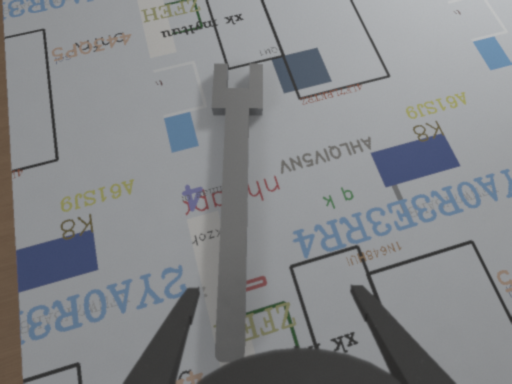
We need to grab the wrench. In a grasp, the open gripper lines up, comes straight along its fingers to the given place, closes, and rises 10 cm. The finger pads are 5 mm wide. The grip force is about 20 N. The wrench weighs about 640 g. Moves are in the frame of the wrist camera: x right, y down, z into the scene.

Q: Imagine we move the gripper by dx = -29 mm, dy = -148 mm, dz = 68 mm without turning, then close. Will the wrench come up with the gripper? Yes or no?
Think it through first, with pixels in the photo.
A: Open fingertips: (177, 55) and (280, 54)
Their height above the table: 77 mm
Way in: clear.
Between the pads: nothing. They close 77 mm short of it.
Answer: No

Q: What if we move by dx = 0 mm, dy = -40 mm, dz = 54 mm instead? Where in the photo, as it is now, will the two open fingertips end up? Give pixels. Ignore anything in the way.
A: (214, 204) and (325, 203)

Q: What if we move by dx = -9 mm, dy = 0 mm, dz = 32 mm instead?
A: (194, 272) and (318, 271)

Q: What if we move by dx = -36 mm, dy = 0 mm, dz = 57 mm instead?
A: (163, 263) and (272, 261)

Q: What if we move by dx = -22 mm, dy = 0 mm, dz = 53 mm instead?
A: (181, 264) and (292, 262)

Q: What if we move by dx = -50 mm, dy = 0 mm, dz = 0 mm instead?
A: (98, 290) and (249, 288)

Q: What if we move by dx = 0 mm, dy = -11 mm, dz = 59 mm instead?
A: (215, 246) and (323, 245)

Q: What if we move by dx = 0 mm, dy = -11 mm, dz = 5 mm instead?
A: (201, 265) and (347, 263)

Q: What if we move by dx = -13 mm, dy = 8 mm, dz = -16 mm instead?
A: (162, 321) and (331, 318)
